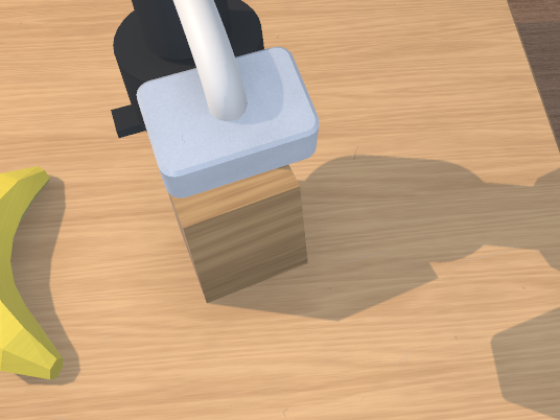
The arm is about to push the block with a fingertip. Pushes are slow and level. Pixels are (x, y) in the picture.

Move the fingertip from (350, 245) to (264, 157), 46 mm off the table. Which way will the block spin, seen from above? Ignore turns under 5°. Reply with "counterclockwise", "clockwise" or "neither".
counterclockwise
